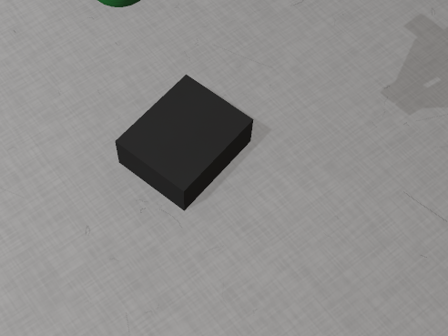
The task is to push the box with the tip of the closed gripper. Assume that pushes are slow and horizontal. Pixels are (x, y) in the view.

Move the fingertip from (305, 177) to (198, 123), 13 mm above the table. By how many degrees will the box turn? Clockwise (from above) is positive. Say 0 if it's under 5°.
-36
